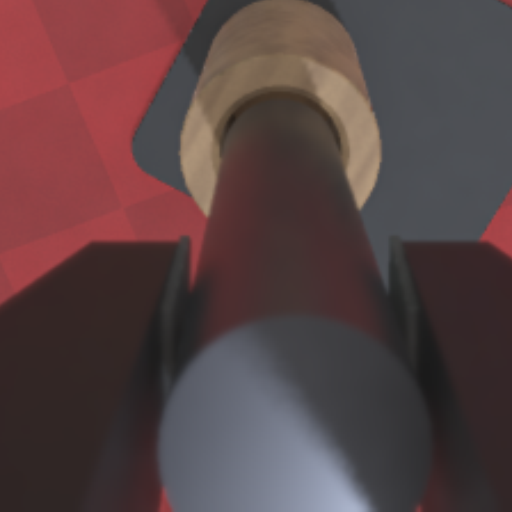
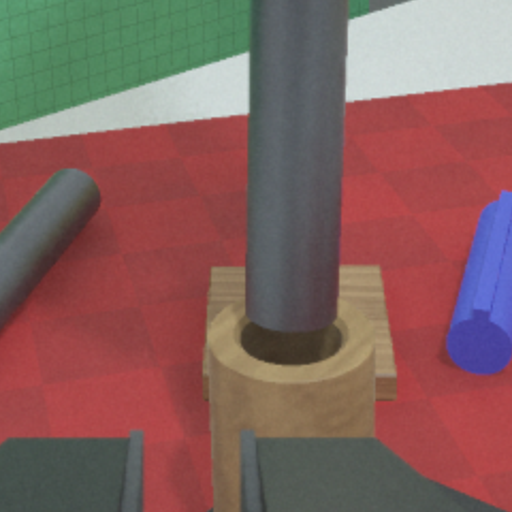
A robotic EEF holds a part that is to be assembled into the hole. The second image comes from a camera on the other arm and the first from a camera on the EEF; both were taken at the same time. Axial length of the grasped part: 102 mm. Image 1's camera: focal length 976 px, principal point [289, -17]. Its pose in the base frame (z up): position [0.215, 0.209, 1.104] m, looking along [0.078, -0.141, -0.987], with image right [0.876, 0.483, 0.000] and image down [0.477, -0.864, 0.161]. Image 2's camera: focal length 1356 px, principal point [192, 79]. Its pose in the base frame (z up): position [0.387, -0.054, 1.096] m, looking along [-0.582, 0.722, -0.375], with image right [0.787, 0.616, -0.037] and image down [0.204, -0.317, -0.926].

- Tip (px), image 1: [280, 155]
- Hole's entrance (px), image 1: [280, 152]
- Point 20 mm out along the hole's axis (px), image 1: [279, 193]
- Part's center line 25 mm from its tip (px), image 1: [282, 191]
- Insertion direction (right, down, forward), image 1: [0.00, -0.16, 0.99]
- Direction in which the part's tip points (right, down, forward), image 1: [-0.02, -0.04, 1.00]
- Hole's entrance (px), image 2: [291, 332]
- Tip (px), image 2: [291, 311]
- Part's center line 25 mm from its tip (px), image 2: [294, 204]
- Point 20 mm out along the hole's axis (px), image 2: [290, 252]
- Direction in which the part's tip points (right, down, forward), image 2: [0.00, 0.96, 0.26]
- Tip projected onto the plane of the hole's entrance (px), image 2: [291, 330]
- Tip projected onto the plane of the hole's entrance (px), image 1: [280, 147]
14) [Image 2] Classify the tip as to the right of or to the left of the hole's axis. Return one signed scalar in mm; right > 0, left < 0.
0
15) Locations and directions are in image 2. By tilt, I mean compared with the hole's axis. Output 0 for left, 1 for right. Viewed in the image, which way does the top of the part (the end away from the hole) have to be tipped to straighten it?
0
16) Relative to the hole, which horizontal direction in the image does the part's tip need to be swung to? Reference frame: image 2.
Right
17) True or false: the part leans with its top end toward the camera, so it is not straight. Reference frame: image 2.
False
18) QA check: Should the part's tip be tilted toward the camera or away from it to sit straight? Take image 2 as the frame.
The tip should be tilted 7° away from the camera.
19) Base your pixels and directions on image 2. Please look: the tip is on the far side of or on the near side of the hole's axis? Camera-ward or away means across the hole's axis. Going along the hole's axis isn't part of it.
Far side
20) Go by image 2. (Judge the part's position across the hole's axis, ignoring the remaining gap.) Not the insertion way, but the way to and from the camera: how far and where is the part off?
1 mm too far from the camera
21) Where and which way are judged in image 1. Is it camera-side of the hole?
Yes.
